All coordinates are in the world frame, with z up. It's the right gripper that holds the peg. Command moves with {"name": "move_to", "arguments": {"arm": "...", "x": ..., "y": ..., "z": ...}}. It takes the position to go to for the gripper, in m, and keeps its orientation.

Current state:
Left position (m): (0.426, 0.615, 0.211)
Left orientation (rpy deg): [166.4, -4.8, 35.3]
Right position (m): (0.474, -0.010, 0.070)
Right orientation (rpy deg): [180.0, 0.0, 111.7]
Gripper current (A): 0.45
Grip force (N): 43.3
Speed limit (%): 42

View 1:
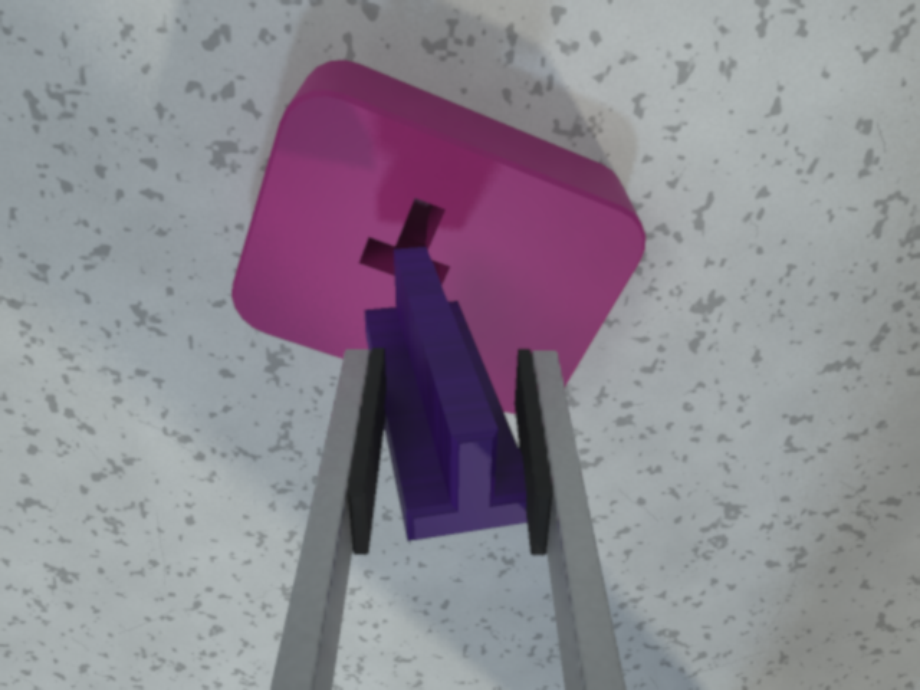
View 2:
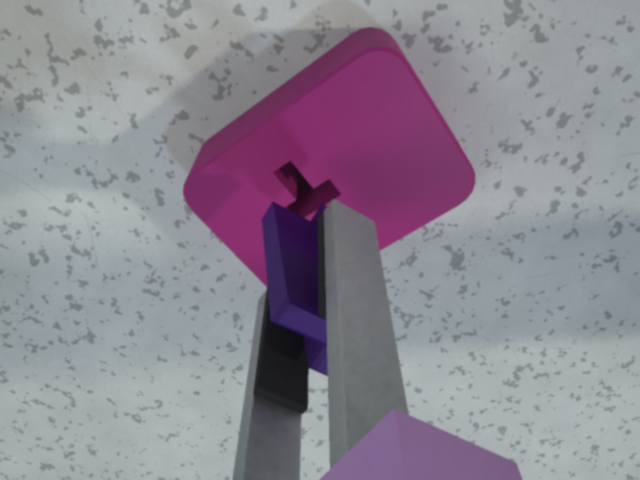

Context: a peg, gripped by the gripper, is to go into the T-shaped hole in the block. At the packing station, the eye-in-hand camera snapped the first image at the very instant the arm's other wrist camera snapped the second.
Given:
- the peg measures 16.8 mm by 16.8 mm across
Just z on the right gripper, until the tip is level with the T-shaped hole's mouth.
{"name": "move_to", "arguments": {"arm": "right", "x": 0.474, "y": -0.010, "z": 0.049}}
